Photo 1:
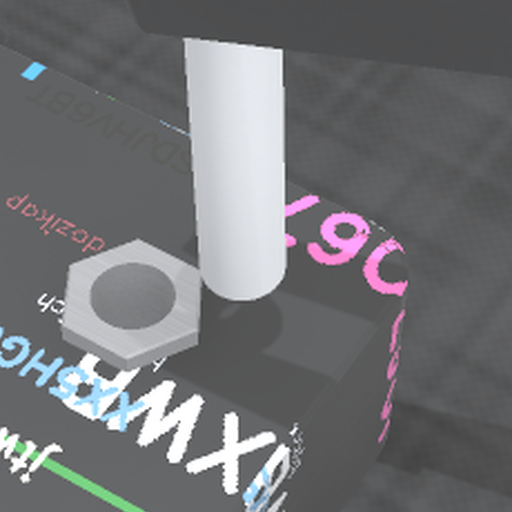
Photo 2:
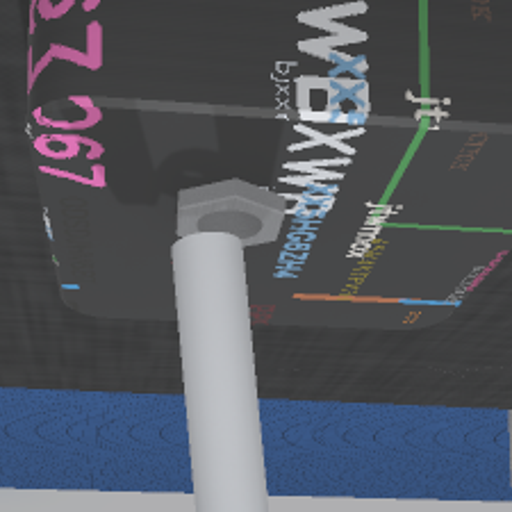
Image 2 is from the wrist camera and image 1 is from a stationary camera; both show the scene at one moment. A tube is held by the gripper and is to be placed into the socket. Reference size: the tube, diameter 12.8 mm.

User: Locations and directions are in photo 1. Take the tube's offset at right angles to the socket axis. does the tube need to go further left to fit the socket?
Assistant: yes
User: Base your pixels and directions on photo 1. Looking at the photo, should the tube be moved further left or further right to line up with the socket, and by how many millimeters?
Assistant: Further left, 16.5 mm
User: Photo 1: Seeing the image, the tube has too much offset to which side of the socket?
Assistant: The right
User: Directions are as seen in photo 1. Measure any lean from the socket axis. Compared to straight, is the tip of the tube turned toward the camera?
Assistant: No
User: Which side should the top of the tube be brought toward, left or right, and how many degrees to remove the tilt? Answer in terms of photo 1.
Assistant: Right, 3°
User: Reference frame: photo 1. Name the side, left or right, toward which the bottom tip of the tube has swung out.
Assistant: right
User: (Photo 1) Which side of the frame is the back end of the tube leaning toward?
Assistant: Left
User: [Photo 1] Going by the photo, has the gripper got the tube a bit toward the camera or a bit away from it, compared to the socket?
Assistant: A bit toward the camera, 3.8 mm.
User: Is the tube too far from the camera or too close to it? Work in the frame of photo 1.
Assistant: Too close to the camera, by 3.8 mm.
